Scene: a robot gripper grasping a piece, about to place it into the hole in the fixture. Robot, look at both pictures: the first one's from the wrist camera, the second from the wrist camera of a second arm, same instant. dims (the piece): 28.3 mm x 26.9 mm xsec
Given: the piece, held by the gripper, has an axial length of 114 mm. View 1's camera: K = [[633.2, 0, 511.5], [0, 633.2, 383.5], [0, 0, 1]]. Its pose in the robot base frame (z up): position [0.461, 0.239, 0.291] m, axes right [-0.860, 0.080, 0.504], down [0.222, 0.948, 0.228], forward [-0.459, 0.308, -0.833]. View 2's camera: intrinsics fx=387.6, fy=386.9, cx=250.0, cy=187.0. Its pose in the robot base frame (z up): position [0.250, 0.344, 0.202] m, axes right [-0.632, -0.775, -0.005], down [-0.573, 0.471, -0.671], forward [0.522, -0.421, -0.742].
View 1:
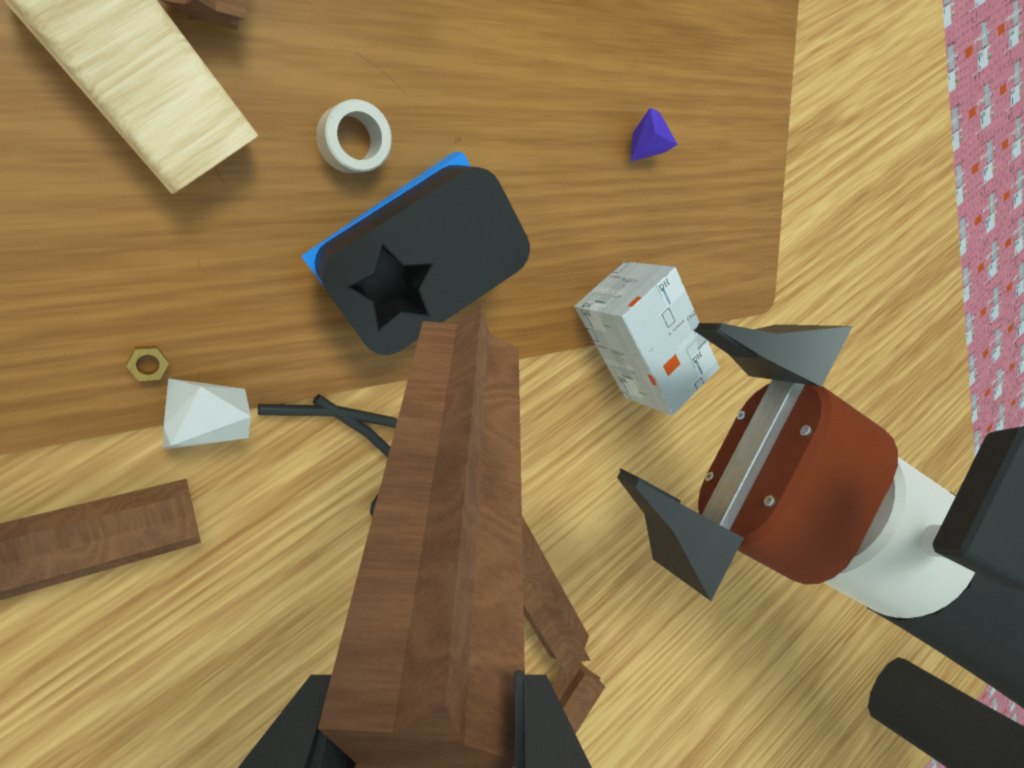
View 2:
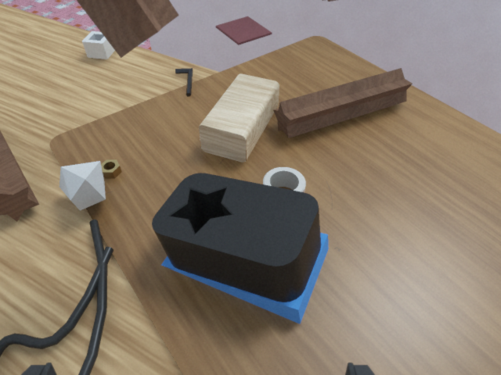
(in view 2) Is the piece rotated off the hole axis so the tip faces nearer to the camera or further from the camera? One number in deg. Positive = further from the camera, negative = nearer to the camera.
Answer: -17

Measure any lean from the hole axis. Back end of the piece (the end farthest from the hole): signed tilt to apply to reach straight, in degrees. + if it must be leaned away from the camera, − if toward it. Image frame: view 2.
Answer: -17°

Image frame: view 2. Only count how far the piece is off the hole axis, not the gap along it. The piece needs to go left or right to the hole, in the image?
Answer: Left

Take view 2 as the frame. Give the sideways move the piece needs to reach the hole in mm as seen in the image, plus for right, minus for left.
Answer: -2.6 mm

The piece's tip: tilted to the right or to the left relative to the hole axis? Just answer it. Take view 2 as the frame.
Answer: right

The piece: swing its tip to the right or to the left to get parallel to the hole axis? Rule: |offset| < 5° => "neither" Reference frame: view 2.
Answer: left

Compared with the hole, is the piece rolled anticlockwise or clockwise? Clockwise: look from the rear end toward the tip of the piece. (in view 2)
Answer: clockwise

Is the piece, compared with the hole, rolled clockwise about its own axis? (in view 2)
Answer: yes
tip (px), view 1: x=467, y=348
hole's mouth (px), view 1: x=395, y=289
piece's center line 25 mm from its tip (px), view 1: x=461, y=396
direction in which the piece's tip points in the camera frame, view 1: [0.00, -0.54, 0.84]
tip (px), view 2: x=147, y=37
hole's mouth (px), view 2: x=202, y=206
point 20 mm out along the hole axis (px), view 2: x=192, y=180
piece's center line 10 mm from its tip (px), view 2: x=130, y=13
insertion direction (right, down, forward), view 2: [0.17, 0.71, 0.68]
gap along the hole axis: 95.1 mm
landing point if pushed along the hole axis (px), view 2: x=207, y=205
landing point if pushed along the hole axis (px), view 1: x=397, y=283

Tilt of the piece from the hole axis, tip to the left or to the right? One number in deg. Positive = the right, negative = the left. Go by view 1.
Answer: 21

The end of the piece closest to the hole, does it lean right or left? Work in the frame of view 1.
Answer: It leans right.
